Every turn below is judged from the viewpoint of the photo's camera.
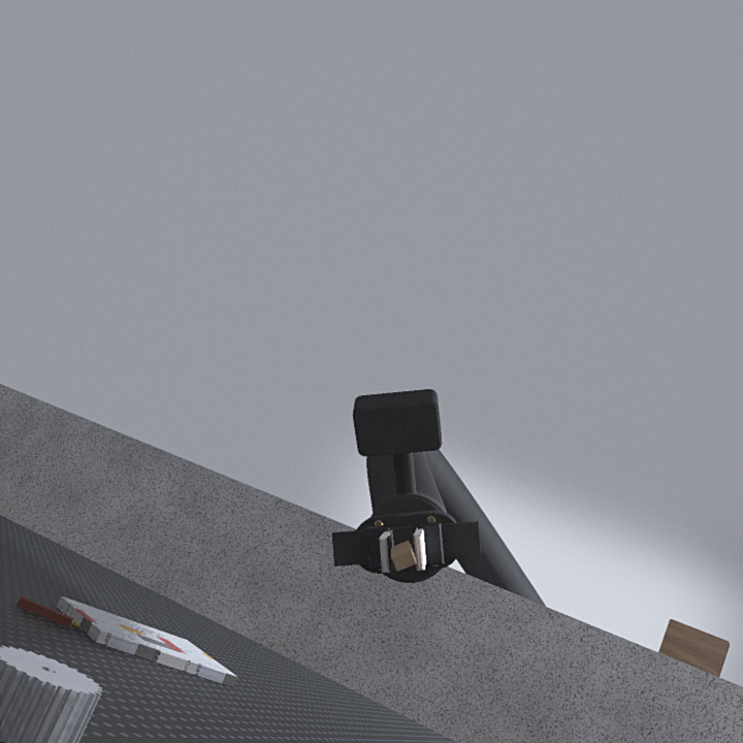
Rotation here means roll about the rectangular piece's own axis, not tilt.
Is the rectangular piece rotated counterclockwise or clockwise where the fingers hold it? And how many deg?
counterclockwise, 17 degrees

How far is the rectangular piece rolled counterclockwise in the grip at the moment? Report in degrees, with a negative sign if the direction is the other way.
+17
